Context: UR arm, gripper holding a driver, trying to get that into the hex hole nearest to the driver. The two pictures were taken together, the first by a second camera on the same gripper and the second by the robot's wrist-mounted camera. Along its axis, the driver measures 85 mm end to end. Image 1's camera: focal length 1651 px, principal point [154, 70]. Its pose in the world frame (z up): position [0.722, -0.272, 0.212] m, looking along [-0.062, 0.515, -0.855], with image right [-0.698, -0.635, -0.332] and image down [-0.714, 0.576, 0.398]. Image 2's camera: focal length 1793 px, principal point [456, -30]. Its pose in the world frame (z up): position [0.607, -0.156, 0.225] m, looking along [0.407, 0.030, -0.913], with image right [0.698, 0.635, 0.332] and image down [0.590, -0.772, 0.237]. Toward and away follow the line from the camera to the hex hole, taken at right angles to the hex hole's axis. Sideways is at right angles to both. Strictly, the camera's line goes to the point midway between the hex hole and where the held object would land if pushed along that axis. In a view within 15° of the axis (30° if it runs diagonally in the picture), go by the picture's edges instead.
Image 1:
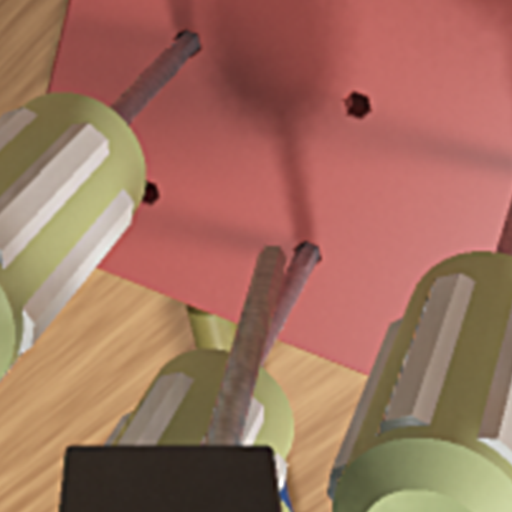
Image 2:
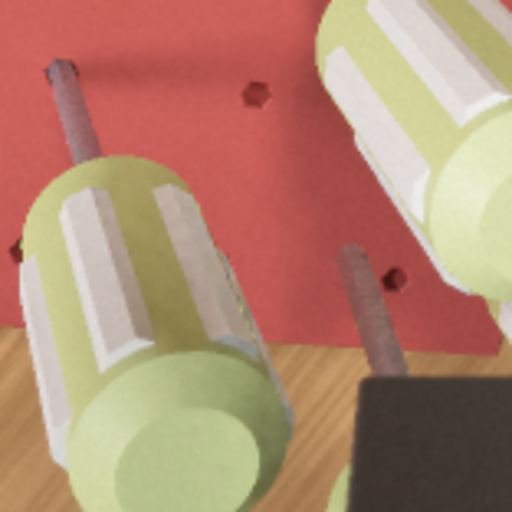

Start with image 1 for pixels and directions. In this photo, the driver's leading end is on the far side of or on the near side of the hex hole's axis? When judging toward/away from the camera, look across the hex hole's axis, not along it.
far side

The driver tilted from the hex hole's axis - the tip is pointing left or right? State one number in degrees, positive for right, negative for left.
-7.6

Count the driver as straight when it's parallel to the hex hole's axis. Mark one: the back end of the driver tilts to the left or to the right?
right

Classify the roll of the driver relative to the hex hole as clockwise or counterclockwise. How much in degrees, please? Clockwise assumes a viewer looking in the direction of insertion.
counterclockwise, 14.6 degrees

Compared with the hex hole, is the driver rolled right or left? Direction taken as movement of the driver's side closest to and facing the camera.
left
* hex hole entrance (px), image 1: [356, 105]
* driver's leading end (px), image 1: [272, 256]
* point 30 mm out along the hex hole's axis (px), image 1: [302, 197]
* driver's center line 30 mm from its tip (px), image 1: [227, 422]
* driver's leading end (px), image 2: [350, 255]
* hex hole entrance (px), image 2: [257, 95]
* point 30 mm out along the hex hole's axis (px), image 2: [317, 202]
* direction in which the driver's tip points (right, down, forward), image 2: [-0.20, -0.27, 0.94]
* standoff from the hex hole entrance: 4.38 cm
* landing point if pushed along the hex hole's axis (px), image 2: [256, 89]
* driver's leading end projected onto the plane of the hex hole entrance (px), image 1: [357, 111]

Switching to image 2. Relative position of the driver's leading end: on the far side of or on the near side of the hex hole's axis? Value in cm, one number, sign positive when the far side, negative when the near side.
-0.08

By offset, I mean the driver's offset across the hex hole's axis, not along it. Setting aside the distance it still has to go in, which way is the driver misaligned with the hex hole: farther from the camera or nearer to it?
Nearer
